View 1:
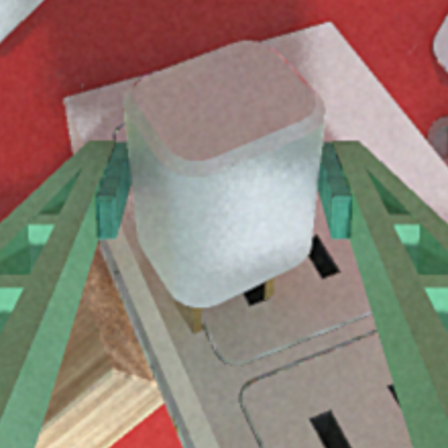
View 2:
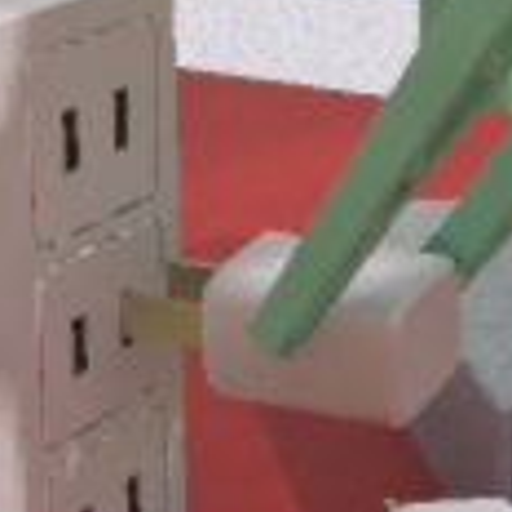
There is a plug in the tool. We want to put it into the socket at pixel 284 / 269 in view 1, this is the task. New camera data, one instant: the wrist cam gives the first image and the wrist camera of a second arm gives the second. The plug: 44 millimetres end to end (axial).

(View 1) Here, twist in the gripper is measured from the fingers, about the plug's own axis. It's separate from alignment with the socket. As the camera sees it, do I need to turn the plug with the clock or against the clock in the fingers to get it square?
with

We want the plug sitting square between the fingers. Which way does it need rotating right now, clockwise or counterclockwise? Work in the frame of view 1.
It needs rotating clockwise, by 30°.

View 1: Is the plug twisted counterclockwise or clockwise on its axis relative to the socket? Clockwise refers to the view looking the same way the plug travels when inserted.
counterclockwise

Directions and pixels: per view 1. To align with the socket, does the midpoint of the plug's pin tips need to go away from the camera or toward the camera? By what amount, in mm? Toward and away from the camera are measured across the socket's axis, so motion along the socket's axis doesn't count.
away, 6.7 mm

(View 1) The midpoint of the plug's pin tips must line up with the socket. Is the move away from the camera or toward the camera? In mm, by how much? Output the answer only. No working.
away, 6.7 mm

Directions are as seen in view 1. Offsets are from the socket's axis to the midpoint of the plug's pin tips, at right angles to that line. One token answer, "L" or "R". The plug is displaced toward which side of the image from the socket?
L

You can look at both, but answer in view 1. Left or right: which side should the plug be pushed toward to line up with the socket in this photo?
right

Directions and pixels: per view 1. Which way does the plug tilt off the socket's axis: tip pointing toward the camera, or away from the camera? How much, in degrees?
0 deg
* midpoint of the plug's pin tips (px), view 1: (223,301)
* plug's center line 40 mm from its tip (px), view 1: (223,122)
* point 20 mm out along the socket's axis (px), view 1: (291,188)
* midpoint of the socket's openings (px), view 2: (104,331)
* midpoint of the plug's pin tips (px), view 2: (146,296)
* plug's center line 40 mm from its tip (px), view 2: (400,338)
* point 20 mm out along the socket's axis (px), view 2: (228,353)
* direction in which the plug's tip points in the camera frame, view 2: [-0.85, -0.19, 0.50]
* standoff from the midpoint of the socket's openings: 0.1 mm
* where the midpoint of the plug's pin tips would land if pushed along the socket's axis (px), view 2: (145,296)
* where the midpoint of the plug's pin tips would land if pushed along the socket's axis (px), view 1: (223,301)
